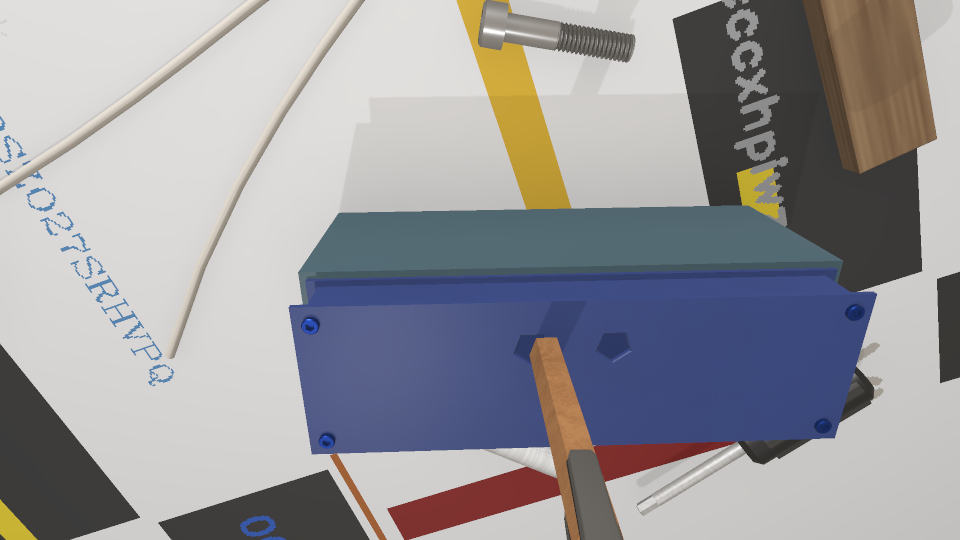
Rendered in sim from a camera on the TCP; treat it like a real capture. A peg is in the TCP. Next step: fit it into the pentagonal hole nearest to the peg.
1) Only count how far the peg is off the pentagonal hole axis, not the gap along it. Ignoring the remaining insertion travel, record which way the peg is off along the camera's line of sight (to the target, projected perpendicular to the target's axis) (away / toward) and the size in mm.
Away, 1 mm
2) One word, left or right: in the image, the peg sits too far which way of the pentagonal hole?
right
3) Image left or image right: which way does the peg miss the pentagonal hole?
Image right
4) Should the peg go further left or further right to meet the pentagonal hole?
left
